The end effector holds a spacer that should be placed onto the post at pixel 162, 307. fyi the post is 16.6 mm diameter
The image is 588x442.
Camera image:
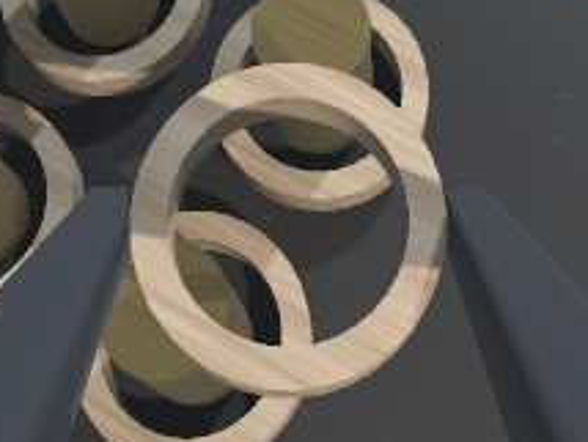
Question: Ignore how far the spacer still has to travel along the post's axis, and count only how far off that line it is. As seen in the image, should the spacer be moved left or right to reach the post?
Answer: Left
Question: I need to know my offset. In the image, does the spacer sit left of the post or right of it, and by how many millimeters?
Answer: Right of it, 17 mm
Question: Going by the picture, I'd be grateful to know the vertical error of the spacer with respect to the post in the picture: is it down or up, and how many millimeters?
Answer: Up, 5 mm
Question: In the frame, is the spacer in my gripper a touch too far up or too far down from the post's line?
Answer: up
